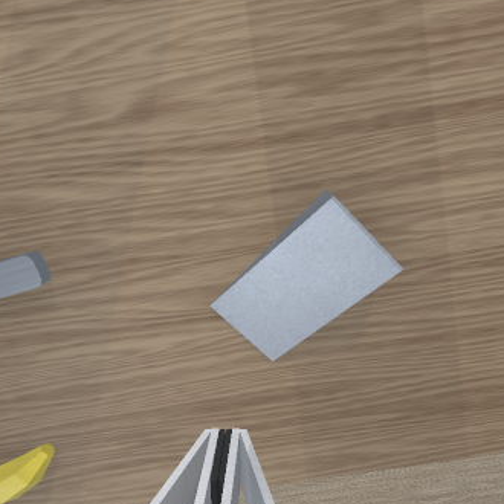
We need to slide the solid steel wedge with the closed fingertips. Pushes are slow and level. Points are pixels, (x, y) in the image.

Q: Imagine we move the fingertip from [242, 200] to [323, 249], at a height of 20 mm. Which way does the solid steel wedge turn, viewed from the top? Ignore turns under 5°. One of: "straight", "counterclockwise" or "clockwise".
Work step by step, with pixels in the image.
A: In the image, it goes mostly right.
The center of mass is at [316, 268]. Projected to the push's height, it's at [317, 272].
The push's line passes above the center of mass.
Pushing right, above the center of mass, turns it clockwise.
Answer: clockwise
